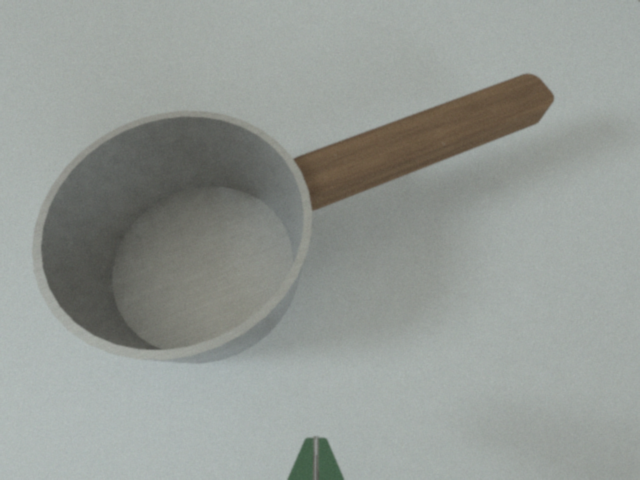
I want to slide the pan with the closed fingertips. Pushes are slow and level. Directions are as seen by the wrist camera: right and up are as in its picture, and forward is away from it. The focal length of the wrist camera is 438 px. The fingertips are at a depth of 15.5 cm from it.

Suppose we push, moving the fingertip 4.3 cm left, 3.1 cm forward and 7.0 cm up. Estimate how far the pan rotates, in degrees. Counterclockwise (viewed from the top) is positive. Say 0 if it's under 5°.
0
